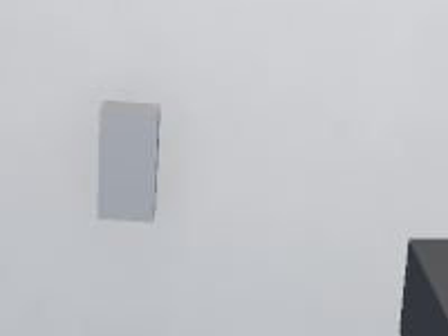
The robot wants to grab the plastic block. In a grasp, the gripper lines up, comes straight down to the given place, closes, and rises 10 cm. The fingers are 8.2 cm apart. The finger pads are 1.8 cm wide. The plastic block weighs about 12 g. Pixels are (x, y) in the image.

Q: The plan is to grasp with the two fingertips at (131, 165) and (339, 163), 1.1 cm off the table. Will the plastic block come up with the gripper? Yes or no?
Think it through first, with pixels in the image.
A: Way in: a finger hits the plastic block at (108, 149).
Answer: No
